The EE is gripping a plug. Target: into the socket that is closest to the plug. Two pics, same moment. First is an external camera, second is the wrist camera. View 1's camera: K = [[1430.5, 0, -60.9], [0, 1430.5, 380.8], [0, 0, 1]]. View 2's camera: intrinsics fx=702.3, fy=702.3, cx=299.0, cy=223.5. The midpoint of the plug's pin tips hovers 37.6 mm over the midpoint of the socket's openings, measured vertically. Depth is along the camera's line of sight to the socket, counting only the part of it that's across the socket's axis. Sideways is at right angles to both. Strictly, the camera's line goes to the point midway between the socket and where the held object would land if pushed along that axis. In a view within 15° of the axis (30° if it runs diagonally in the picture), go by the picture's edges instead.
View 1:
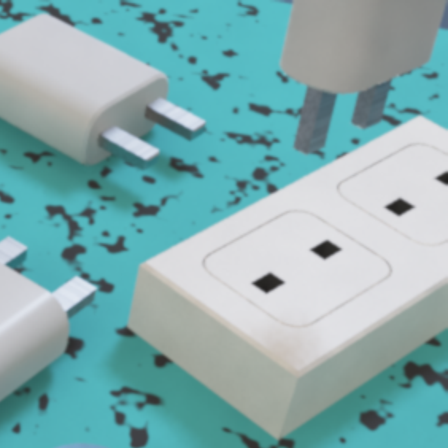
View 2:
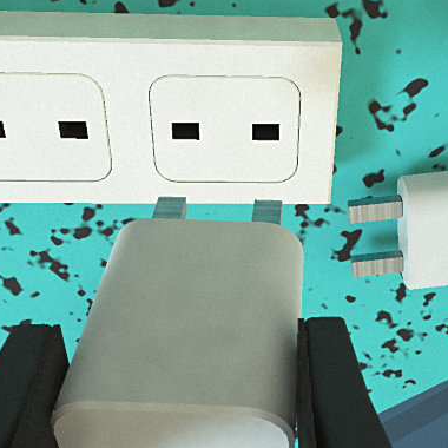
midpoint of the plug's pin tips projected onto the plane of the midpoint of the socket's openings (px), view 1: (298, 266)

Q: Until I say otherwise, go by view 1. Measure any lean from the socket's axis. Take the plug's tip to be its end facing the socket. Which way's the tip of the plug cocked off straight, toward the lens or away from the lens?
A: Toward

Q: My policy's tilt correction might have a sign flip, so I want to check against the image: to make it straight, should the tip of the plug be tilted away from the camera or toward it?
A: The tip should be tilted away from the camera.
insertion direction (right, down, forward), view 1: [-0.06, 0.72, 0.69]
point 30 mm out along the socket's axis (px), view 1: (327, 164)
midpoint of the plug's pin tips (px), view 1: (337, 136)

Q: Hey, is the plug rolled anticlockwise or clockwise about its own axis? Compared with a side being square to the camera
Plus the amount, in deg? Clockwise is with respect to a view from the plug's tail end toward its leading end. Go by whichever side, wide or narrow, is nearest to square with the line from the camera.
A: clockwise, 29.5°

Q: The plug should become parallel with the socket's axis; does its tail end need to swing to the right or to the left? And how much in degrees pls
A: right, 2.4°

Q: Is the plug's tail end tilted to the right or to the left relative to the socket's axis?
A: left
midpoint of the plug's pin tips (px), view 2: (220, 203)
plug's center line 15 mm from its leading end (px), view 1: (352, 74)
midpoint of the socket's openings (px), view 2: (225, 131)
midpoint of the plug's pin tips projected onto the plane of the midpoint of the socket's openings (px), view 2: (226, 130)
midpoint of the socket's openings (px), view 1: (297, 266)
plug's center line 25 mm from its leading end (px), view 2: (205, 279)
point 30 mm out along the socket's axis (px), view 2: (222, 187)

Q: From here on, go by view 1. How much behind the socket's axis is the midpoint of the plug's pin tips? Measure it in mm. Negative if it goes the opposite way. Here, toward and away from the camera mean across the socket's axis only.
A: 0
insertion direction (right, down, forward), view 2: [-0.06, -0.56, 0.83]
